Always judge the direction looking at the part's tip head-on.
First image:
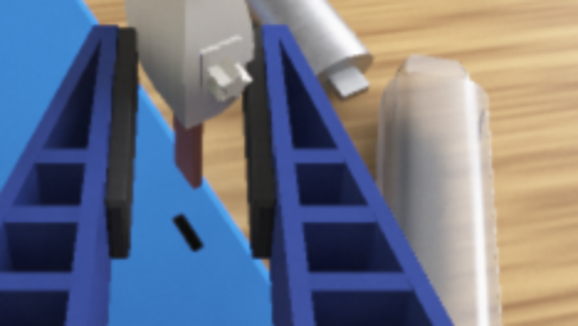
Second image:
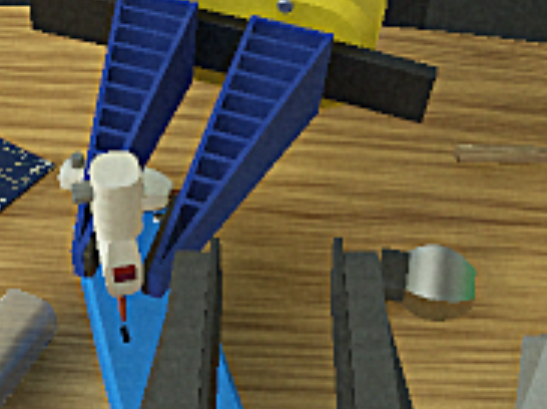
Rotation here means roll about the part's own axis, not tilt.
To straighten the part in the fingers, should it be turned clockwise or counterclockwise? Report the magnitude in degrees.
31 degrees counterclockwise

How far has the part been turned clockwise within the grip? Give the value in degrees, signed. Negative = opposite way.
31
